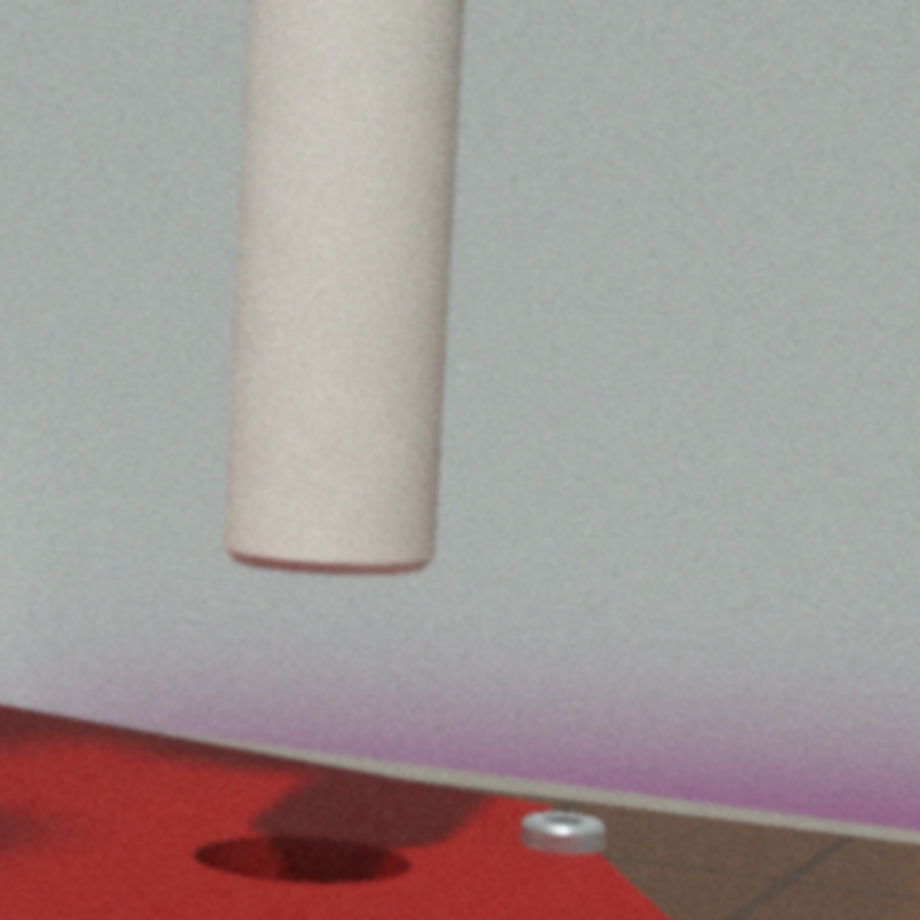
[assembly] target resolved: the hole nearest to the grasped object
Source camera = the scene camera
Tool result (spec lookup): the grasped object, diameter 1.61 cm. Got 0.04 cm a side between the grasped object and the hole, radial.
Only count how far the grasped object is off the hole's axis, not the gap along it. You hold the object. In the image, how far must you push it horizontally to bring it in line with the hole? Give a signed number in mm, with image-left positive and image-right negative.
+0.8 mm

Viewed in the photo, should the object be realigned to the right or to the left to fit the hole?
Left
